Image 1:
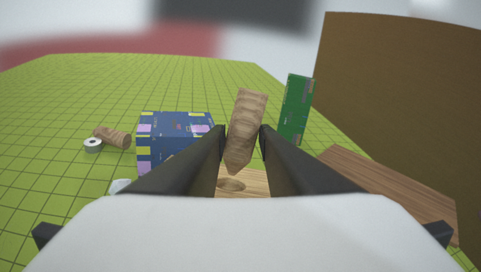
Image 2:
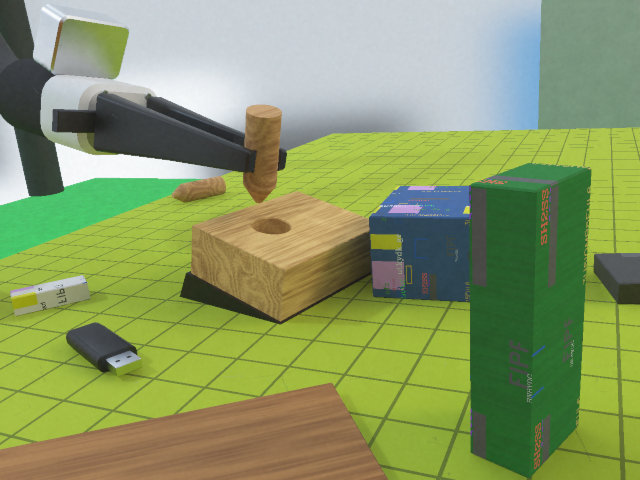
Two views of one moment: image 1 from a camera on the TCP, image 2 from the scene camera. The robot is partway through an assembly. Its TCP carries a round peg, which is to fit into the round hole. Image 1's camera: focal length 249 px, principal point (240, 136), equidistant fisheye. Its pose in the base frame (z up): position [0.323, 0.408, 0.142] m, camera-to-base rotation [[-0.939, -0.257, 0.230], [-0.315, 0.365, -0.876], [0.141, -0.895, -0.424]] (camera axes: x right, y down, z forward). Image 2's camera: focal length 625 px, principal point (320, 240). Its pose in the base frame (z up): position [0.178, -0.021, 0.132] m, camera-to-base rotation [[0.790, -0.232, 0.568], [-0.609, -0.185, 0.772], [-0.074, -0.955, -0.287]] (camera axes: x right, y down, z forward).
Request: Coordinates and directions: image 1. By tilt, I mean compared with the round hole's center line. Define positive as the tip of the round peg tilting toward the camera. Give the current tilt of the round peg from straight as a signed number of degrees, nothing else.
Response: 4.5

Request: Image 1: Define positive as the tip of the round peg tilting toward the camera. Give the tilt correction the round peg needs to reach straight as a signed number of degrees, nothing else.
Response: -4.5

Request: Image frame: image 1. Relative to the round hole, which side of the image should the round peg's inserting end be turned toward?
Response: Right

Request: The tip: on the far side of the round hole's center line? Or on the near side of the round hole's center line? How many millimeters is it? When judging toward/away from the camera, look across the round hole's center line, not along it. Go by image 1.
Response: 11 mm to the near side

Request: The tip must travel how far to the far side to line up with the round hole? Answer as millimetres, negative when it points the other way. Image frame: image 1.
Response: 11

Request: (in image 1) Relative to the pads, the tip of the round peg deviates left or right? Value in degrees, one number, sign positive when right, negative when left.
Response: -15.2

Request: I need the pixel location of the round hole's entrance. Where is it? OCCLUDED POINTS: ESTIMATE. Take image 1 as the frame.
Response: (230, 184)

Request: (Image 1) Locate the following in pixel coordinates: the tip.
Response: (231, 174)

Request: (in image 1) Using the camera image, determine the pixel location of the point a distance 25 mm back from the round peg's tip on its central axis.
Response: (241, 136)

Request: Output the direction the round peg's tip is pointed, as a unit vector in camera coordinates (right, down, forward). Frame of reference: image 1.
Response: [-0.26, 0.96, 0.13]

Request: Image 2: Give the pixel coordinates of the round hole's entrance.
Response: (271, 225)

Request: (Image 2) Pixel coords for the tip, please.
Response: (258, 201)

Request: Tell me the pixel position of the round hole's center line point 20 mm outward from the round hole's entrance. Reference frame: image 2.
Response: (273, 192)

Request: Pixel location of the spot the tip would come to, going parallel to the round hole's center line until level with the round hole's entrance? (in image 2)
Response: (257, 219)

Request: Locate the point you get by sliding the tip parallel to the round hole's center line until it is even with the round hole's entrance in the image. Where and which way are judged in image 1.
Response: (229, 190)

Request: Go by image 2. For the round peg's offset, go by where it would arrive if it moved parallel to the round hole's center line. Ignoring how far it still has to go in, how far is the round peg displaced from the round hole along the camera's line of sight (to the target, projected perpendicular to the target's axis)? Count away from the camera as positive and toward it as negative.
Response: +7 mm

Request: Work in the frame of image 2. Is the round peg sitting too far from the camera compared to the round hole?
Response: Yes
